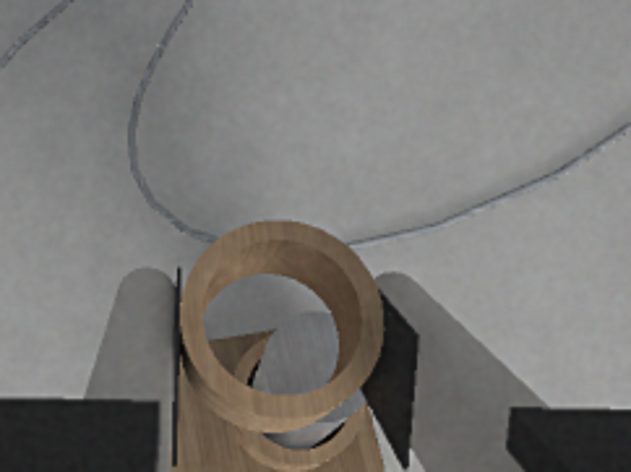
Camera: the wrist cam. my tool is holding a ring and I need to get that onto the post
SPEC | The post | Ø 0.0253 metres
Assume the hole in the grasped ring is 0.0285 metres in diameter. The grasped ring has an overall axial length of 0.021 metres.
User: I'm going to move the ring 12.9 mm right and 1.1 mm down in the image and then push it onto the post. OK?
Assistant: Yes. It's already straight, so go ahead.

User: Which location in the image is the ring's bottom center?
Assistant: (268, 341)

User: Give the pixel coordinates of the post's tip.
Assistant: (319, 365)

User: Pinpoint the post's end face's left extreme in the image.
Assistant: (263, 365)

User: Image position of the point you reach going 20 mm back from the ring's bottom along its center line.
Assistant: (281, 316)

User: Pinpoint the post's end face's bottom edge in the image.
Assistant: (322, 422)

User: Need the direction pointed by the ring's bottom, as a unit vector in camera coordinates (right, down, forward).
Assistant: [-0.02, 0.35, 0.94]

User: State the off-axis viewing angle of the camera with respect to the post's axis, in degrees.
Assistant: 14°

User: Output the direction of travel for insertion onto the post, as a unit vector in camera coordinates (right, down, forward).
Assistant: [0.02, 0.36, 0.93]

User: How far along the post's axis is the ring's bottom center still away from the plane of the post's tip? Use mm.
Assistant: Unclear when looking along the axis: probably 5 to 24 mm. A side view would help.

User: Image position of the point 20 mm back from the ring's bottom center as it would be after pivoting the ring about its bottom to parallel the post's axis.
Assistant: (278, 315)

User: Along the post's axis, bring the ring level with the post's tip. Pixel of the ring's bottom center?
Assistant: (261, 360)
